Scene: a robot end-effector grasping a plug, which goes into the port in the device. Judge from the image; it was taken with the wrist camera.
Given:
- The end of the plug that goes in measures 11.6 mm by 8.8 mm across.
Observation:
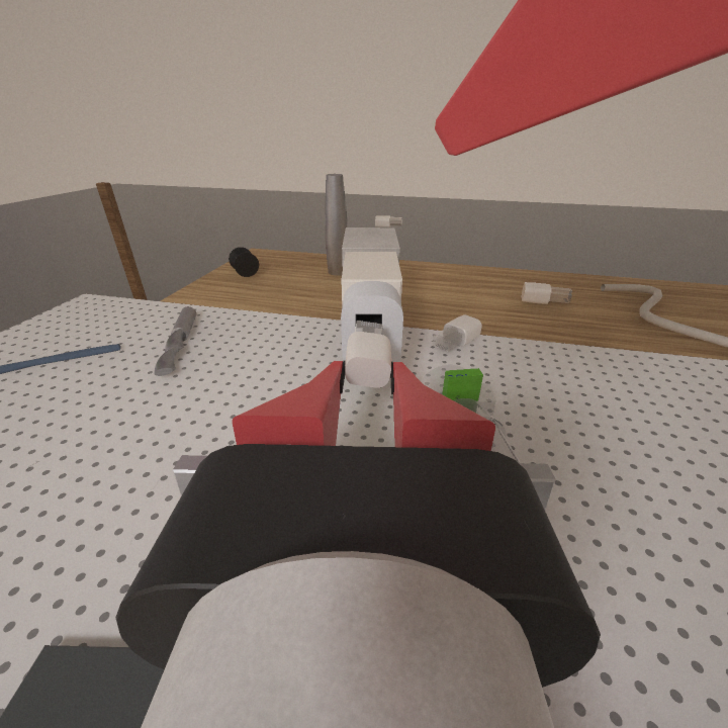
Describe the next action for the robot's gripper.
Twist the plug 9 degrees counterclockwise, as seen from its back end. Then push it straight in.
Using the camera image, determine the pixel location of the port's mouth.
(368,321)
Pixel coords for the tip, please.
(368,328)
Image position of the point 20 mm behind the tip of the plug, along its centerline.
(368,352)
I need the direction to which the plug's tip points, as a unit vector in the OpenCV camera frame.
[0.02, -0.54, 0.84]
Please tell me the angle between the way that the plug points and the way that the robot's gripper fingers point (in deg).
4 degrees
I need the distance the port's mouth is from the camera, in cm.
17.7 cm
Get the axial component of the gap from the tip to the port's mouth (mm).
7.2 mm
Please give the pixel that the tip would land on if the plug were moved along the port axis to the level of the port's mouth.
(368,321)
